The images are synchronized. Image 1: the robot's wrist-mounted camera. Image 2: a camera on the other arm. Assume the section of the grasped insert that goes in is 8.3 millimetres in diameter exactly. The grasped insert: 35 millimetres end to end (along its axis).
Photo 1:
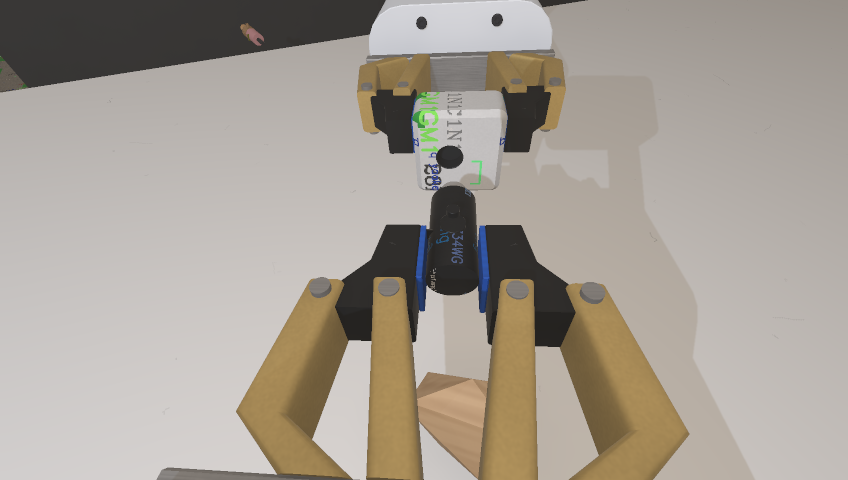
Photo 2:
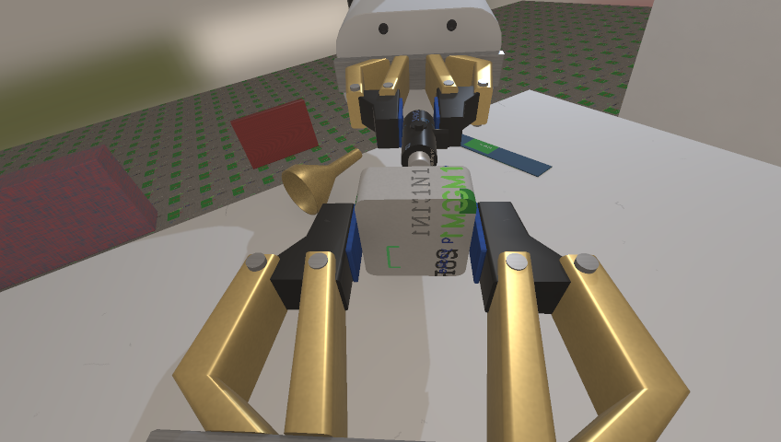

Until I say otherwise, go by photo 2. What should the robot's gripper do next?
Tilt the grasped insert's tail end 3° to the near side, pivoting on its tip. Move the grasped insert 1.5 mm right. Then slide it straight in.
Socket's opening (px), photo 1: [449, 157]
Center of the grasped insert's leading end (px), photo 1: [453, 190]
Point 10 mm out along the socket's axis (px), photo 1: [449, 174]
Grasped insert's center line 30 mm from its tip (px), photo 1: [452, 265]
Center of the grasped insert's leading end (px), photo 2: [419, 169]
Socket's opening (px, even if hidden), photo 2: [424, 205]
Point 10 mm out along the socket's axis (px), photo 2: [424, 186]
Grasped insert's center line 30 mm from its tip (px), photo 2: [418, 130]
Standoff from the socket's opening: 19.5 mm
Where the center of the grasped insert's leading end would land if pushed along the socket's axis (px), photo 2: [420, 205]
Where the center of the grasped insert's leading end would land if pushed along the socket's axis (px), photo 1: [453, 157]
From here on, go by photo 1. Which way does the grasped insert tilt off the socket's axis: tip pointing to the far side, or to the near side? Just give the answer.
Near side
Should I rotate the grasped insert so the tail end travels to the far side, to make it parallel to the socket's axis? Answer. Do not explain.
No
